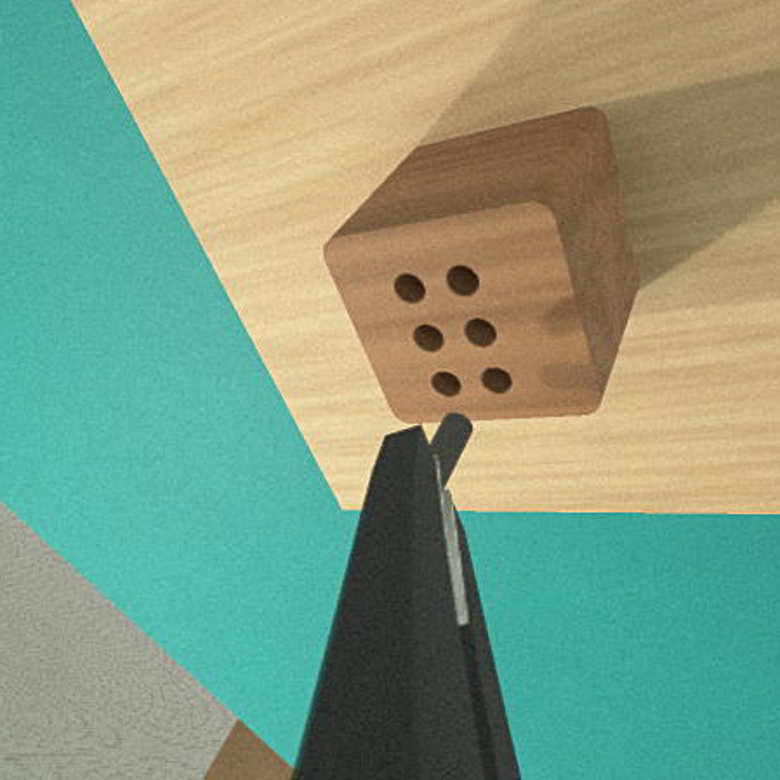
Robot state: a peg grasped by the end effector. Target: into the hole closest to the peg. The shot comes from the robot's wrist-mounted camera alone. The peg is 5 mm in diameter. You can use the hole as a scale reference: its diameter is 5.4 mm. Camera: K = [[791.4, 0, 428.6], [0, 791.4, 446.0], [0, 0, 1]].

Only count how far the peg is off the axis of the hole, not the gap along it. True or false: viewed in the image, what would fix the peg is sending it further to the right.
True
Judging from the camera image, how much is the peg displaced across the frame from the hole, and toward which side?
2.3 mm toward the left
